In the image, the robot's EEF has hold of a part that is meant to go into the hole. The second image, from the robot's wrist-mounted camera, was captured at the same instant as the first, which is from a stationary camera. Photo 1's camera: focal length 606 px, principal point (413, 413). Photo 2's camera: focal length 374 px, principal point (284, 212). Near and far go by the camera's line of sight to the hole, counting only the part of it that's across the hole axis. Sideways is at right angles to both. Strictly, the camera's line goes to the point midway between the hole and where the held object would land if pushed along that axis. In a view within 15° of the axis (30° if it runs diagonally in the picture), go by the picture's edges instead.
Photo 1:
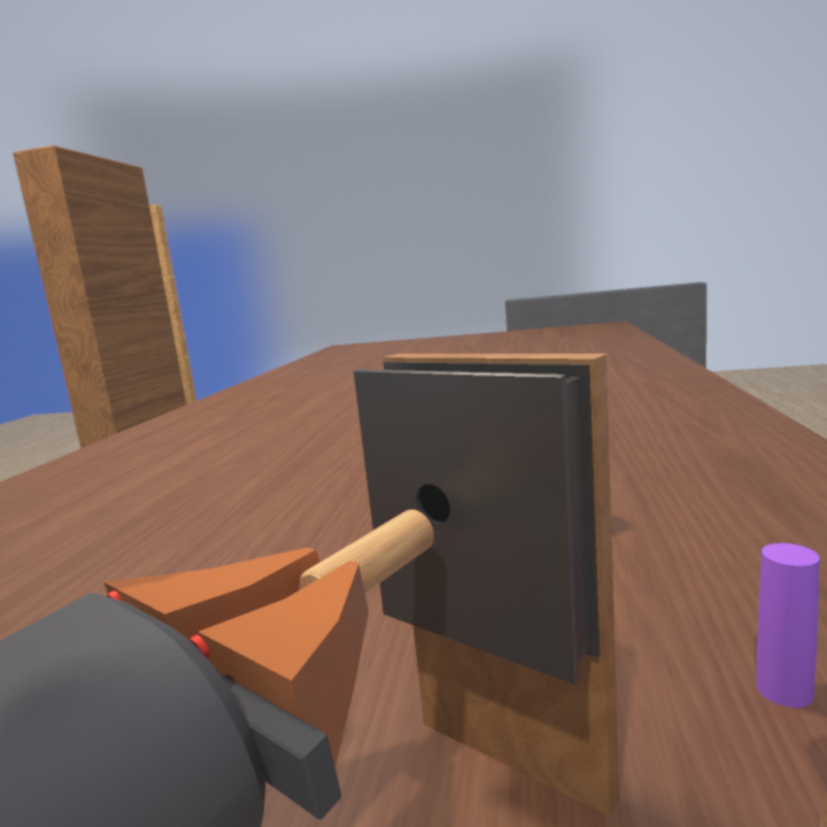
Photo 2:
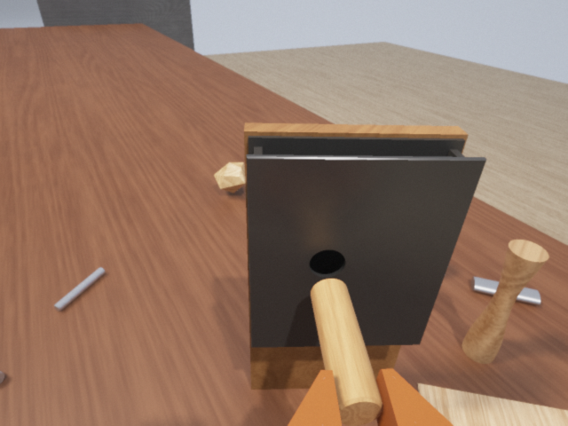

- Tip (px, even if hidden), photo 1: (417, 529)
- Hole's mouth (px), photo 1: (432, 504)
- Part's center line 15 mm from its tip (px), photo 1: (388, 548)
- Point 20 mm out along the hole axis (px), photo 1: (393, 526)
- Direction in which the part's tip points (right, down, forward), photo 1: [0.59, -0.24, 0.77]
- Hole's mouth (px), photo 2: (327, 263)
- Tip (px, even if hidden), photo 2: (328, 290)
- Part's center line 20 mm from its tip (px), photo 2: (339, 334)
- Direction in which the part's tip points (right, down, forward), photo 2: [-0.08, -0.55, 0.83]
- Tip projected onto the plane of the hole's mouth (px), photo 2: (325, 274)
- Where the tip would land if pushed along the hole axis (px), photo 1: (433, 519)

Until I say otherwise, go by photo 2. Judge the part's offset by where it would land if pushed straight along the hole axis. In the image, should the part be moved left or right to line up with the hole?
Right

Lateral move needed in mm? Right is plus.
2 mm

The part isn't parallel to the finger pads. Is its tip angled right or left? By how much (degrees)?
2 deg left

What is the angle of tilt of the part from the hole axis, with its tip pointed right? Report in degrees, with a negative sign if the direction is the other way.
-2

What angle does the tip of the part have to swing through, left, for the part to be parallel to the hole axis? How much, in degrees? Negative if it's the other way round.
-2

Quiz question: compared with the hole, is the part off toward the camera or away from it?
Away from it

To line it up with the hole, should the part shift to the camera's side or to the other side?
the camera's side

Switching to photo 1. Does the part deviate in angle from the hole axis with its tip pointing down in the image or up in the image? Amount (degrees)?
1 deg up

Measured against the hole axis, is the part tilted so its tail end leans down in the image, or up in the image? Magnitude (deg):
1 deg down
